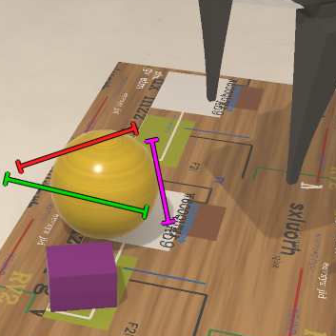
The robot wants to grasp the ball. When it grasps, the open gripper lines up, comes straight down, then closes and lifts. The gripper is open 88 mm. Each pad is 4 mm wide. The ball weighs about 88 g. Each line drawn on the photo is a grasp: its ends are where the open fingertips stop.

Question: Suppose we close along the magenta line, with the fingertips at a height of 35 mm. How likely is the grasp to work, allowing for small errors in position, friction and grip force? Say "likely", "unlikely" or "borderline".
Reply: unlikely
